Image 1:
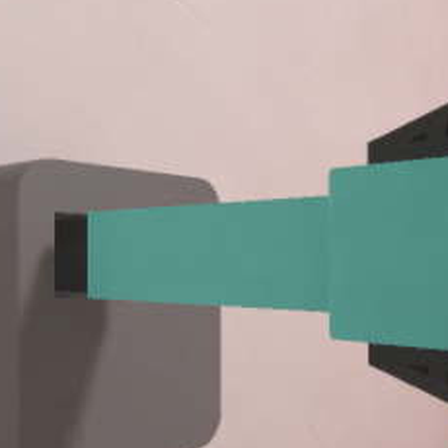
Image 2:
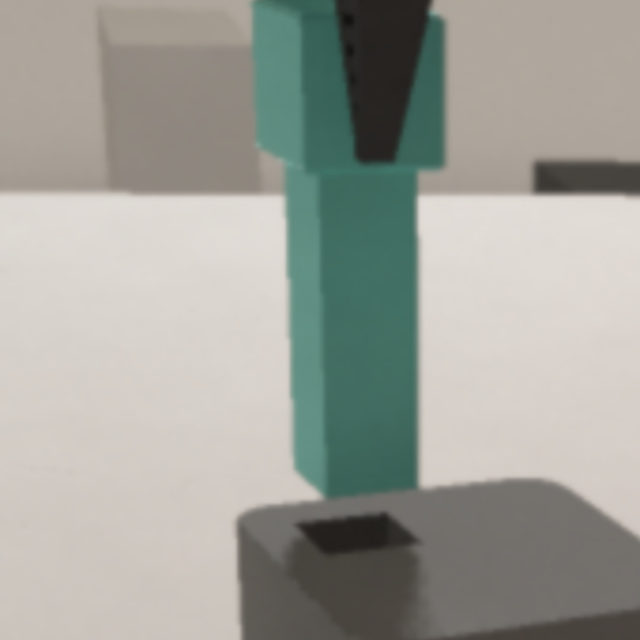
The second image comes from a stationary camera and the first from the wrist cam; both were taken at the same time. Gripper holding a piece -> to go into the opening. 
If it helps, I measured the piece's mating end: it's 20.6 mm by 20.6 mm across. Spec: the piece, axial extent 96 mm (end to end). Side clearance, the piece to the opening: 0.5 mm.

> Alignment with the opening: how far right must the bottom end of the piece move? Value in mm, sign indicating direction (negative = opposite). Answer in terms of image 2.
0.0
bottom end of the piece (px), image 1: (119, 254)
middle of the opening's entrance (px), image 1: (88, 255)
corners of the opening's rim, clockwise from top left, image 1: (54, 212), (118, 215), (118, 294), (55, 298)
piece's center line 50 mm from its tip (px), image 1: (289, 254)
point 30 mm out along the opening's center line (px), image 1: (172, 254)
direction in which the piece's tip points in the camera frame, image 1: [-0.76, 0.00, 0.65]
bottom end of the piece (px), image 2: (356, 479)
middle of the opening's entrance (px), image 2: (357, 533)
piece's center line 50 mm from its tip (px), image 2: (351, 243)
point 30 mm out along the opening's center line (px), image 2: (354, 397)
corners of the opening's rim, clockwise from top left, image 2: (291, 523), (386, 512), (423, 543), (326, 555)
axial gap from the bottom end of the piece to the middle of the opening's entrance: 12.1 mm
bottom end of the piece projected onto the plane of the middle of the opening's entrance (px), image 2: (357, 533)
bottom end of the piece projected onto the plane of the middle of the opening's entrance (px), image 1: (88, 255)
